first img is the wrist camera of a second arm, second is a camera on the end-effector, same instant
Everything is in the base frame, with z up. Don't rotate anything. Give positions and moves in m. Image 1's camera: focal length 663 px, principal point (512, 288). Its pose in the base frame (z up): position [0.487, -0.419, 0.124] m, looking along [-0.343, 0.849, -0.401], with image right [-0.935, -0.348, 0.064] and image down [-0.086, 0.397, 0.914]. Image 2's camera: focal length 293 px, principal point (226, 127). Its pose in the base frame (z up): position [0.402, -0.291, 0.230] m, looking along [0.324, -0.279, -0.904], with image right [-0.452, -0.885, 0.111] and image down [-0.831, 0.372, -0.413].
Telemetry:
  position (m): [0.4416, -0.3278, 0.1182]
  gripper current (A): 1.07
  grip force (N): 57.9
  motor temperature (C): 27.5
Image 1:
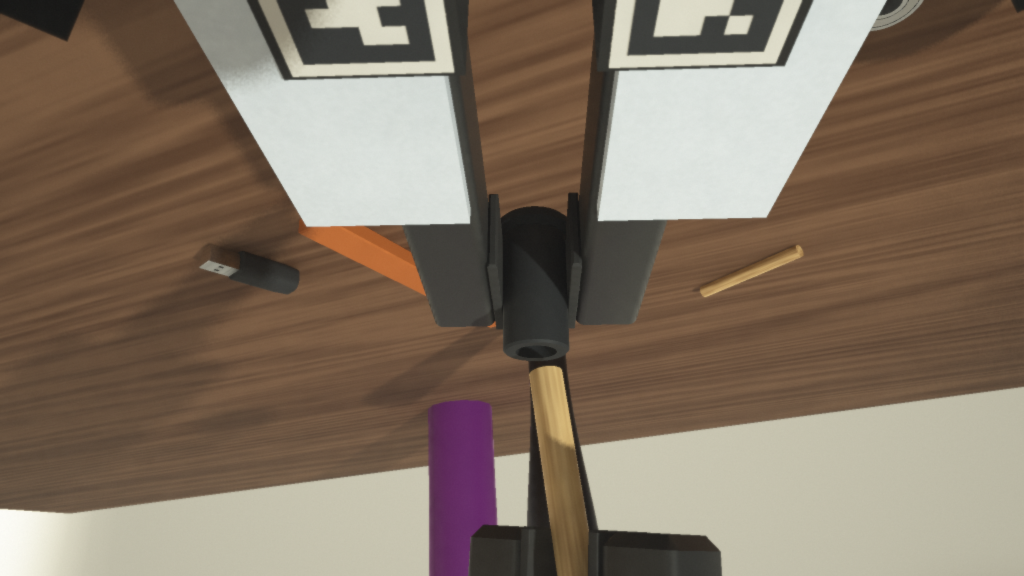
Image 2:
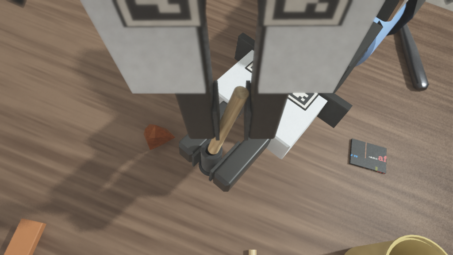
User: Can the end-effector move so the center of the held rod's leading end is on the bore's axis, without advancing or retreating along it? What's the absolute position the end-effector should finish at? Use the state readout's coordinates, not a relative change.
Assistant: [0.4432, -0.3277, 0.1181]
